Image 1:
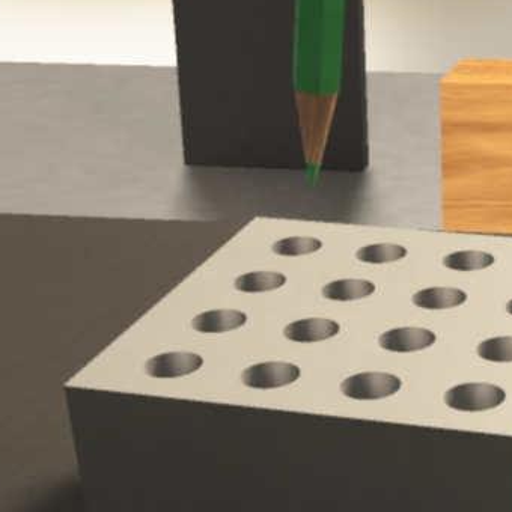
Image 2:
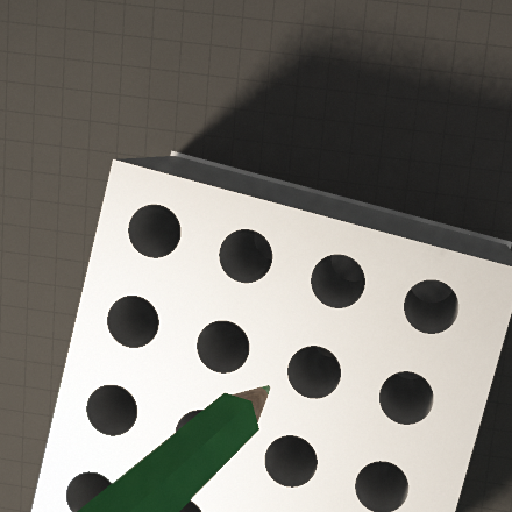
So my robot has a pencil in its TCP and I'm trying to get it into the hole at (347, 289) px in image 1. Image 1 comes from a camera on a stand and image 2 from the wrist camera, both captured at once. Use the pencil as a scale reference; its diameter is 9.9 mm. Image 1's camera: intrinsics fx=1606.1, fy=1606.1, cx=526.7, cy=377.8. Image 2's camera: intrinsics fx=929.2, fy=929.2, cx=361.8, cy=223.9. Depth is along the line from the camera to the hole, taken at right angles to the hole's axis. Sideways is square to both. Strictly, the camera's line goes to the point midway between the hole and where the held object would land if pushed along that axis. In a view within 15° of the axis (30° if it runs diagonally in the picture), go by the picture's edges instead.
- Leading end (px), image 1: (312, 184)
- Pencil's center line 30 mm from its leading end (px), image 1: (318, 37)
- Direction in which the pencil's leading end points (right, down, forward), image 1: [-0.10, 0.89, 0.44]
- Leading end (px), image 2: (268, 387)
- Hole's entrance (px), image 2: (290, 461)
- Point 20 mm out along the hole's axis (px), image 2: (275, 494)
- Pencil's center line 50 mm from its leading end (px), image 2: (157, 488)
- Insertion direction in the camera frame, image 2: [0.08, -0.09, 0.99]
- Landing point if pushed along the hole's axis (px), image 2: (296, 347)
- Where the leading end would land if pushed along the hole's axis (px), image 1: (326, 341)

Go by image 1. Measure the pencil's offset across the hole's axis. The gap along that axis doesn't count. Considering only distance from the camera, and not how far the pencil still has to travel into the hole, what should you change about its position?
Move it farther from the camera

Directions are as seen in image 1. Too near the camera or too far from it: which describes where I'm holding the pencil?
Too near the camera.

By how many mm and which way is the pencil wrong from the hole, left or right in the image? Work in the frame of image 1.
6 mm left

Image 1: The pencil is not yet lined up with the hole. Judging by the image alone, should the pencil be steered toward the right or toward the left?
Toward the right

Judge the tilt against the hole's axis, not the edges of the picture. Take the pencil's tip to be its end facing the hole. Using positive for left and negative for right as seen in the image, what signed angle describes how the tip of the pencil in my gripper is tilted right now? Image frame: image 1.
7°

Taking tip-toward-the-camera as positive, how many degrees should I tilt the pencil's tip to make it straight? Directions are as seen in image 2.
-4 degrees

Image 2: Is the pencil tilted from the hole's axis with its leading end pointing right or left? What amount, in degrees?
Right, 6°
